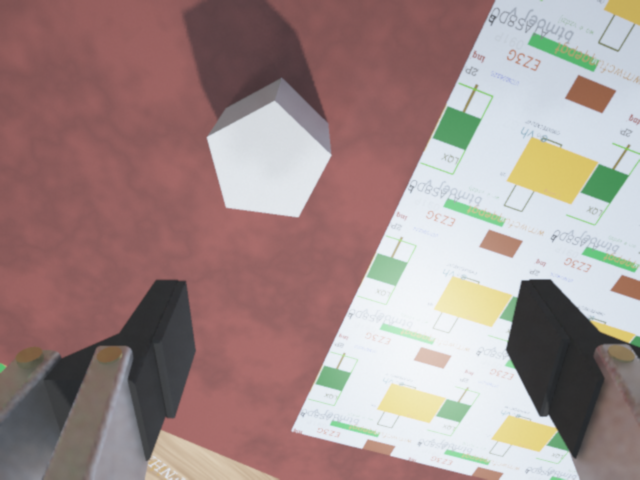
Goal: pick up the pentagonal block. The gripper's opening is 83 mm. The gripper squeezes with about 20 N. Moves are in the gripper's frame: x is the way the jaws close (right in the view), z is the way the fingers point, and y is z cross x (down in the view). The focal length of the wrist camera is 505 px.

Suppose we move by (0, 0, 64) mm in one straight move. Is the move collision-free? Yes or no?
Yes

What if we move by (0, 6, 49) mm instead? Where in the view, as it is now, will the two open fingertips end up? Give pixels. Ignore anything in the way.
(223, 244) and (460, 244)

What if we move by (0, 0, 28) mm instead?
(211, 261) and (480, 261)
